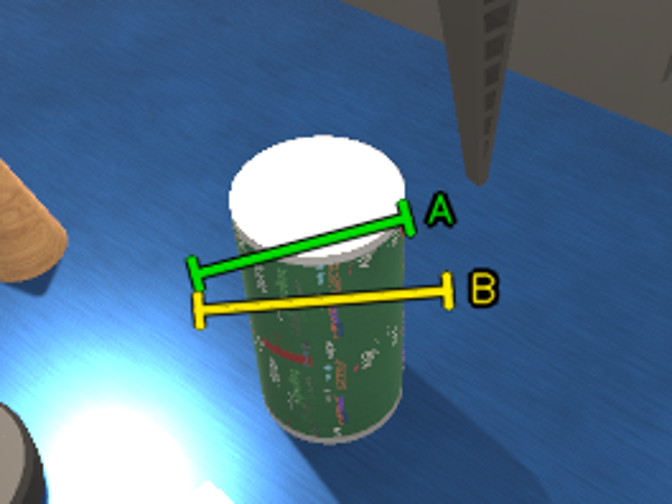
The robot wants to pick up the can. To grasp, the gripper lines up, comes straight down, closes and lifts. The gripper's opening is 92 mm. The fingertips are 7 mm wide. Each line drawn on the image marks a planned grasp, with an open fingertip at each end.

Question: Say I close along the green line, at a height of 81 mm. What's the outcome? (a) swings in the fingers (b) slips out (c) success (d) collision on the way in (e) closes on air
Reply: c
